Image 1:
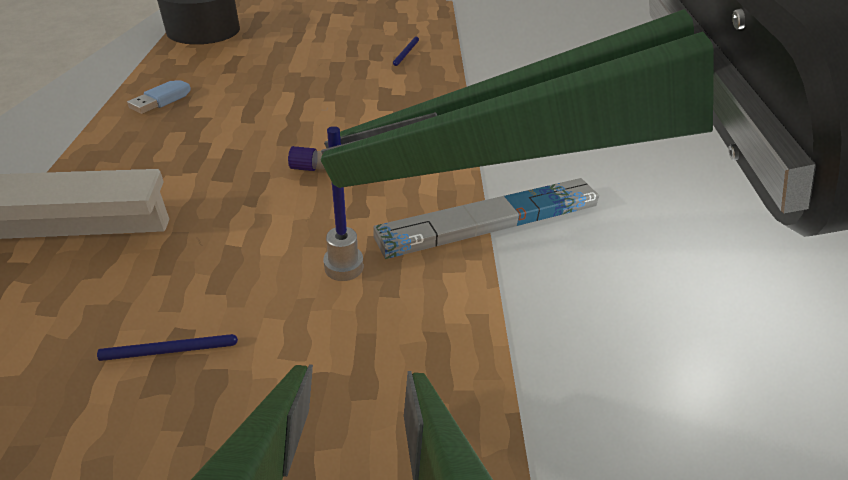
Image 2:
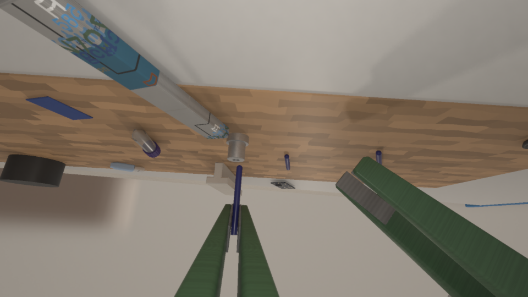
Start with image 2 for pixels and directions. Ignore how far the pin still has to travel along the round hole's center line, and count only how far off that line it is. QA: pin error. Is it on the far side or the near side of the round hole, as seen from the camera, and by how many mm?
Near side, 1 mm

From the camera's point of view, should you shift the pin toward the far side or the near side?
The far side

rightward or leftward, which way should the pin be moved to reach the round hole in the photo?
leftward

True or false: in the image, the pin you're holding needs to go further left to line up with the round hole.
True

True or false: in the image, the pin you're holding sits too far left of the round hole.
False
